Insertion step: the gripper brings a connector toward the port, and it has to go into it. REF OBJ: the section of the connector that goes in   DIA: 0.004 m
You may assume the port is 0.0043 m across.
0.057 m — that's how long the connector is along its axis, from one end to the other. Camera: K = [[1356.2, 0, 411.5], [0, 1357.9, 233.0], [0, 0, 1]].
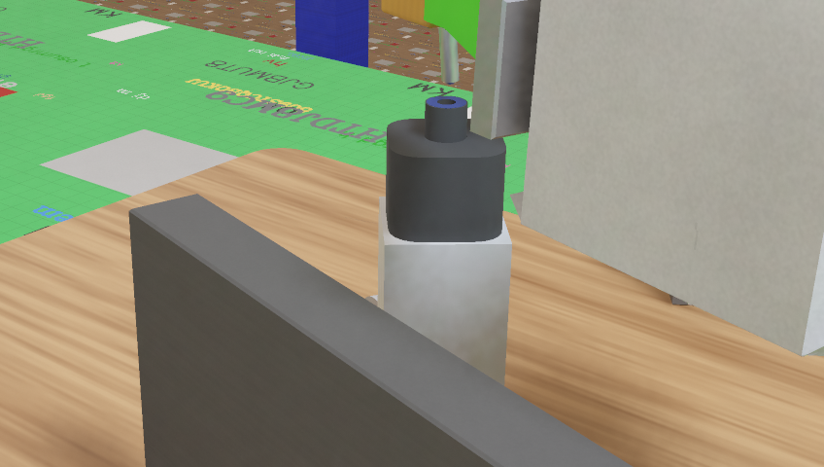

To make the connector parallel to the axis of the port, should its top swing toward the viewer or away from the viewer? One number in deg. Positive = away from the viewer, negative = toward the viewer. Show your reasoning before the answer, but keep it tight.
Tip at [450, 82]
10 mm back along its center line: [448, 40]
If it were straight, that would be at [452, 39]
The difference has a component of 0.7 px toward the viewer
At about 1.17 px/mm, that's 0.7 / 1.17 = 0.6 mm
Its top leans asin(0.6 / 10) = 3° that way, so its tip points away from the viewer
Final answer: 3

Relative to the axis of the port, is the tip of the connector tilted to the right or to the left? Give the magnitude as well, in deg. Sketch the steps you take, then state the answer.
Tip at [450, 82]
10 mm back along its center line: [448, 40]
If it were straight, that would be at [452, 39]
The difference has a component of 3.7 px to the left
At about 4.47 px/mm, that's 3.7 / 4.47 = 0.8 mm
Its top leans asin(0.8 / 10) = 5° that way, so its tip points to the right
Final answer: right, 5°

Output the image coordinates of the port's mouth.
[446, 102]

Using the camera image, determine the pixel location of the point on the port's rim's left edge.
[437, 101]

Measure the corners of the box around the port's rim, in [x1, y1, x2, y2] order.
[437, 99, 455, 104]

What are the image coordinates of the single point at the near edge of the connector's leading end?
[450, 84]

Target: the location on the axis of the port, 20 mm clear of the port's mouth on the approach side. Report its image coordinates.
[449, 15]

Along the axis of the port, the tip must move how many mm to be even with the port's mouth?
4.1 mm

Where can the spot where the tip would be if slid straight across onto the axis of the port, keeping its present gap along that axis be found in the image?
[447, 84]

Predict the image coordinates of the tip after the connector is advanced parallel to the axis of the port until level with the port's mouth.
[450, 99]
